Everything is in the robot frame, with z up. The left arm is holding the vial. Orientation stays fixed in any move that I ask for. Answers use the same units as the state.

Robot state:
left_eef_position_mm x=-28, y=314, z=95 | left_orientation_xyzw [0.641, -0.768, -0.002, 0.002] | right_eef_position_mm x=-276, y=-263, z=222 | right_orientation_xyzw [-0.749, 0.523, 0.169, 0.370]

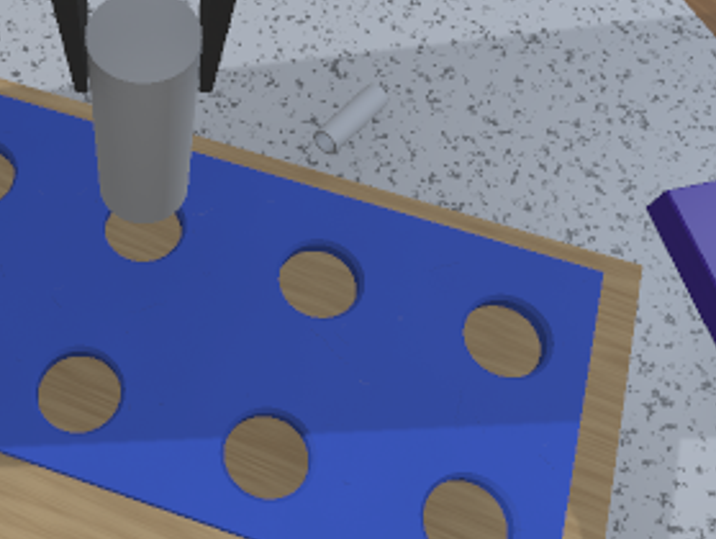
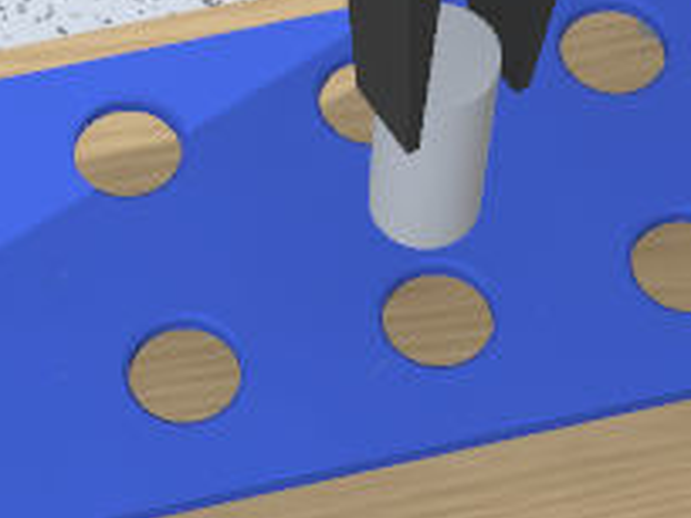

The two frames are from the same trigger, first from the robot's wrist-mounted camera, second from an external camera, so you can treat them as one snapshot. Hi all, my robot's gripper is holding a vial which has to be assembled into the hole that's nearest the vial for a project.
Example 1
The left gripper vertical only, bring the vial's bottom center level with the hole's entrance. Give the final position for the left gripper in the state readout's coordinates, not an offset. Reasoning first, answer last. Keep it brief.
Now at x=-28, y=314, z=95
Move by x=0, y=0, z=-31
x: -28 + 0 = -28
y: 314 + 0 = 314
z: 95 - 31 = 64
Final answer: x=-28, y=314, z=64
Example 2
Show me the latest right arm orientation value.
[-0.749, 0.523, 0.169, 0.370]
